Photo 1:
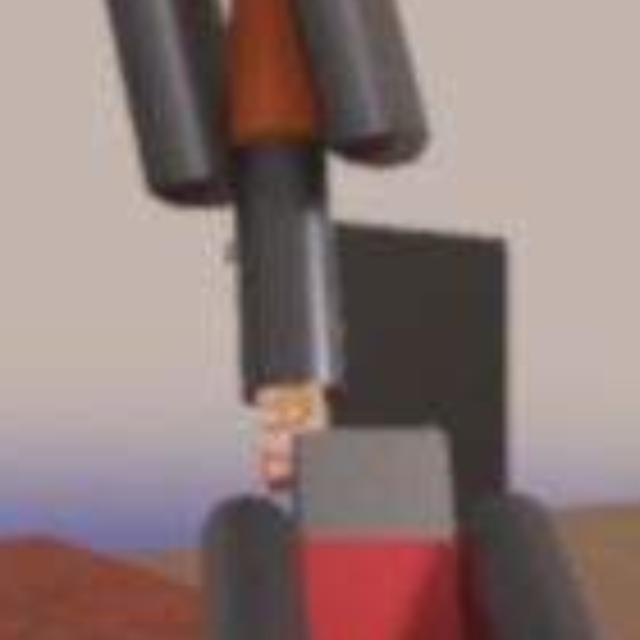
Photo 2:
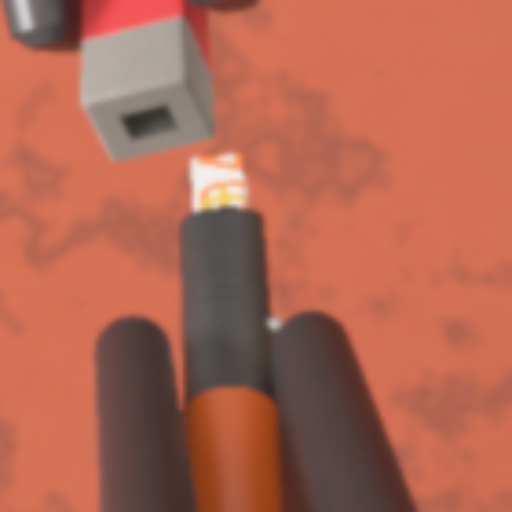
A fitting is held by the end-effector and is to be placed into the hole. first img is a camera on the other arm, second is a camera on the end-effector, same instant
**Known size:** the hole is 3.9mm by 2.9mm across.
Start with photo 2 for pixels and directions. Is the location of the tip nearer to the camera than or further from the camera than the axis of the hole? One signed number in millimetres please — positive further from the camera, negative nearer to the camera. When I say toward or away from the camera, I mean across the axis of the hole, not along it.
4
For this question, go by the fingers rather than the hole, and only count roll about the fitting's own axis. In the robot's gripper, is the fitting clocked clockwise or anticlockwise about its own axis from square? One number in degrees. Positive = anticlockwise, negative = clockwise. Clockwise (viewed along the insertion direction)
9
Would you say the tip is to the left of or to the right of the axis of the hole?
Right
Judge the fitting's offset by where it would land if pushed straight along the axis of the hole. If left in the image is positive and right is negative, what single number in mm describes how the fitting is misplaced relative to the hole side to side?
-5 mm
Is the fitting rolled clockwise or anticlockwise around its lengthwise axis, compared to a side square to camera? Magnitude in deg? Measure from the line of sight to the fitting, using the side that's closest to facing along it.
6° anticlockwise
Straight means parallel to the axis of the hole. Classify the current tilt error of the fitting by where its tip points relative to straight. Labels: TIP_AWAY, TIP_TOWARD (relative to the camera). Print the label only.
TIP_AWAY
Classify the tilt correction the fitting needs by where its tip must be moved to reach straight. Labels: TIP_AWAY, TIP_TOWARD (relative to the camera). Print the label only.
TIP_TOWARD
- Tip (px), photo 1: (296, 484)
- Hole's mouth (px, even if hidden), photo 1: (365, 457)
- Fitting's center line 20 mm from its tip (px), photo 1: (280, 185)
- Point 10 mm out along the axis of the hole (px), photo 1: (353, 302)
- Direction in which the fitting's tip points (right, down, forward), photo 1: [-0.01, 0.76, -0.66]
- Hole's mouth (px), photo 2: (149, 122)
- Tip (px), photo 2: (218, 168)
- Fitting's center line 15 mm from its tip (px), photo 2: (226, 325)
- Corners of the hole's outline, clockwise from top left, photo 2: (118, 116), (167, 104), (179, 128), (130, 140)
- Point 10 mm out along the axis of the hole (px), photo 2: (152, 227)
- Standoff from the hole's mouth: 1 mm
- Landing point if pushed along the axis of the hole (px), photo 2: (218, 157)
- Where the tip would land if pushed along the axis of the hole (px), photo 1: (297, 501)
